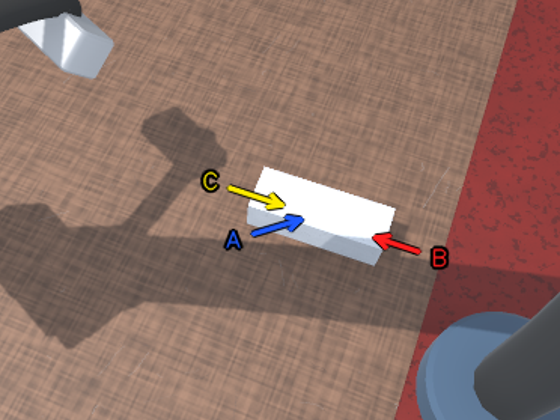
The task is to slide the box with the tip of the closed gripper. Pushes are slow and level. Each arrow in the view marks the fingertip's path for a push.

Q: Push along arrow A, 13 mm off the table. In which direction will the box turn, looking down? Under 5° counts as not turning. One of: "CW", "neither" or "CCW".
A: CW
